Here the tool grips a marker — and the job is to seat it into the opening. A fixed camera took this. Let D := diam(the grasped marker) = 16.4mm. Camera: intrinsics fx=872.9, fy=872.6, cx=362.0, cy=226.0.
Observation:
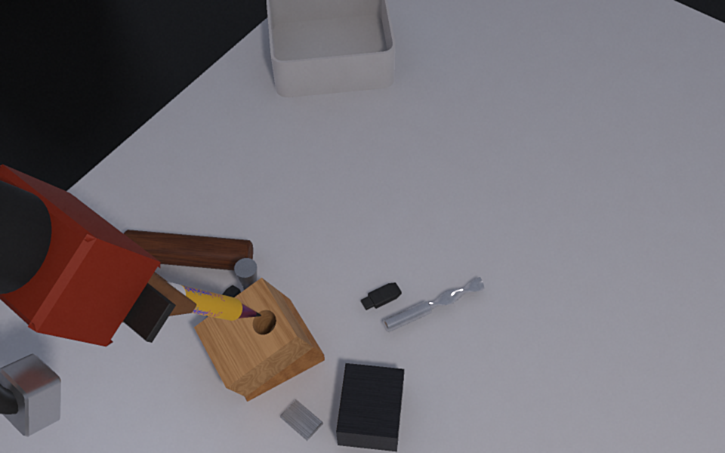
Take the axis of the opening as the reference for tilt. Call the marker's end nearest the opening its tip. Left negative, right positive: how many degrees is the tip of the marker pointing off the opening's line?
7°

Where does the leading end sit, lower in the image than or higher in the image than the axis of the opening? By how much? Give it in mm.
higher, 3.2 mm

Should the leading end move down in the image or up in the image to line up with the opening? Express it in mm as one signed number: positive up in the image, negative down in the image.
-3.2

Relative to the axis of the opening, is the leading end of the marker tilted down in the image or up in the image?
up

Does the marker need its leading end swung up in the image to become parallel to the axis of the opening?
no

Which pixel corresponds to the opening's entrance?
(264, 322)

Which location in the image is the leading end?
(260, 315)

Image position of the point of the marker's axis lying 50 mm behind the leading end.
(223, 307)

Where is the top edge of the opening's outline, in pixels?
(264, 310)

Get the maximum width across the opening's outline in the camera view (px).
26 px

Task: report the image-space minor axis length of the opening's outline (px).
22 px

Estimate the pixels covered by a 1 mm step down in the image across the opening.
1.3

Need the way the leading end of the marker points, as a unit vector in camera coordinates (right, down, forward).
[0.42, 0.21, 0.88]

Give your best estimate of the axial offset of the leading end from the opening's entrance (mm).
8.2 mm

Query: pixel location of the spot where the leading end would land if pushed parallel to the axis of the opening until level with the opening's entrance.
(264, 318)
